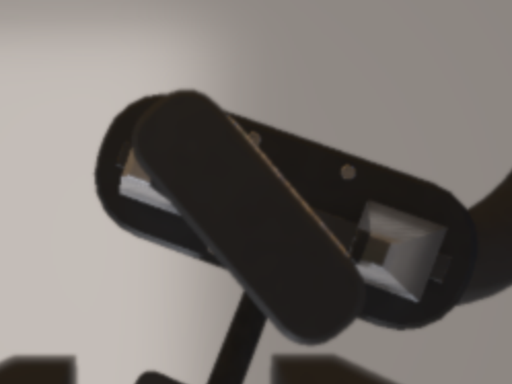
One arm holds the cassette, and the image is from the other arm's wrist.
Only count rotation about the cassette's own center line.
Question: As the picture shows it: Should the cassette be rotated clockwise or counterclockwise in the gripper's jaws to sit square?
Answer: Counterclockwise
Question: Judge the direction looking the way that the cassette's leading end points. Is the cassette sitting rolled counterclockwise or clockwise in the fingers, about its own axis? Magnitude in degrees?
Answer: Counterclockwise, 29.8 deg
